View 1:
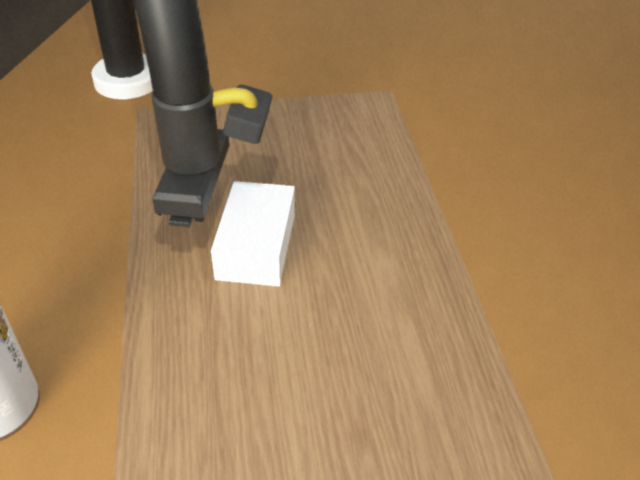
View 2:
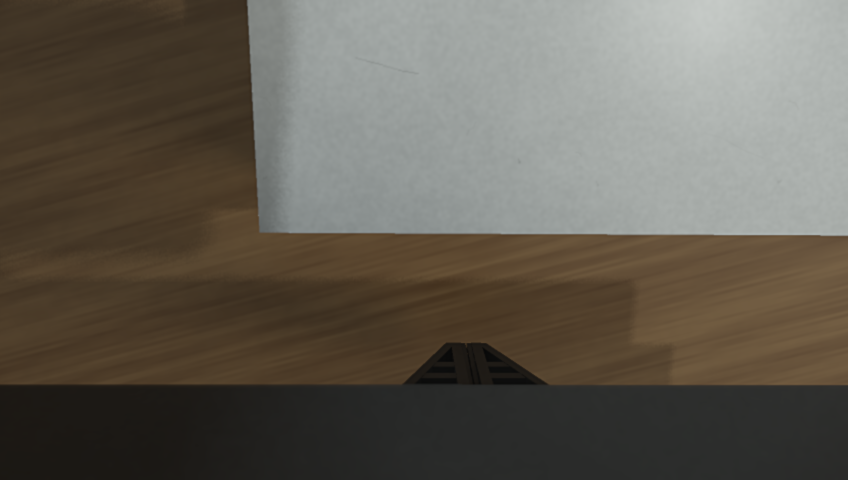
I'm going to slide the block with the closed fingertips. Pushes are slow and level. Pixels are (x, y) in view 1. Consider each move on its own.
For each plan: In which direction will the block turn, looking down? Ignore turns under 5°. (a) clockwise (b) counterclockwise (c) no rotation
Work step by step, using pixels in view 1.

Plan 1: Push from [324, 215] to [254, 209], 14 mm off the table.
Center of mass: [255, 231]
Looking along the push, its line passes 40 mm right of the center of mass.
Pushing on the right turns it counterclockwise.
Answer: b

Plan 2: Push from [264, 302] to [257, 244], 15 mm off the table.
Center of mass: [255, 231]
The line of the push goes through the center of mass.
That leaves almost no lever to turn it.
Answer: c

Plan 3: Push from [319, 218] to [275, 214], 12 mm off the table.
Center of mass: [255, 231]
Looking along the push, its line passes 37 mm right of the center of mass.
Pushing on the right turns it counterclockwise.
Answer: b

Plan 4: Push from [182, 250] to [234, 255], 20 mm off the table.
Center of mass: [255, 231]
Looking along the push, its line passes 36 mm right of the center of mass.
Pushing on the right turns it counterclockwise.
Answer: b
